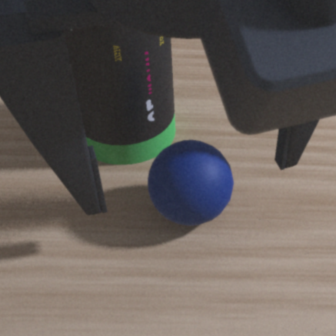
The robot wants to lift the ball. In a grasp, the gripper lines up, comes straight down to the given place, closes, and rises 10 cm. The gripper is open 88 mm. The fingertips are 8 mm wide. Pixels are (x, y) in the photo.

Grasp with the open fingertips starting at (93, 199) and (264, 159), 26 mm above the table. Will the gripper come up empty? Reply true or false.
false
